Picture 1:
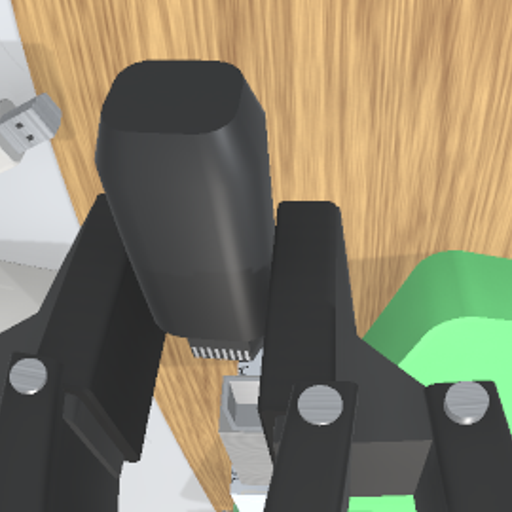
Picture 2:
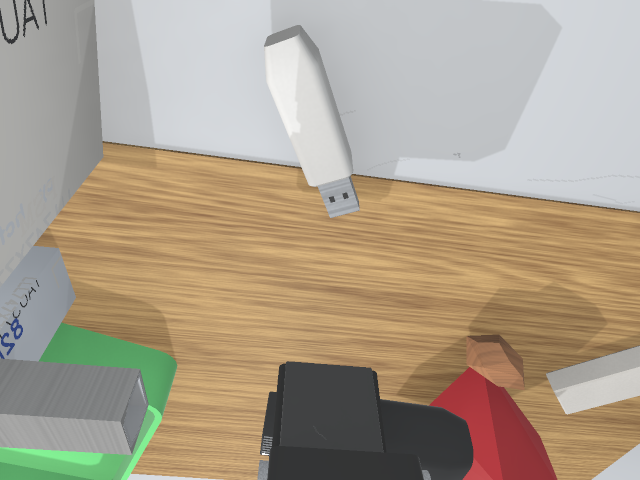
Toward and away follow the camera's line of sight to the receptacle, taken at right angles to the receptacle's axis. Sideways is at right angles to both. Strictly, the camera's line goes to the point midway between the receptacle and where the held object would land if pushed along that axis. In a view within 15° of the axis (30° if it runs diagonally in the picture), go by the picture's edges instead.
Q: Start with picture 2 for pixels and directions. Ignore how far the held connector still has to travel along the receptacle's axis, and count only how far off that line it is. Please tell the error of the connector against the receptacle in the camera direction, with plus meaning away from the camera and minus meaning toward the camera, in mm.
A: -3.2 mm
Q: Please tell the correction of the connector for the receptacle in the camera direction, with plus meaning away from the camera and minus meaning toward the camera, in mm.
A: +3.2 mm
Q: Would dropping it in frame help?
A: No
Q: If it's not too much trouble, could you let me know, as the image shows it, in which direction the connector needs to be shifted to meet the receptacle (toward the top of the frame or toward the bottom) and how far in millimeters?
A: Toward the top of the frame, 1.0 mm
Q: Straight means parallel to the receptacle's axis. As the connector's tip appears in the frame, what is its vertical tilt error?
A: Tip tilted up
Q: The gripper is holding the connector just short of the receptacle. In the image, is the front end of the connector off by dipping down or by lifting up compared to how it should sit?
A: up
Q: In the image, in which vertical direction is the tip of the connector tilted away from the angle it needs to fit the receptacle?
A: Up
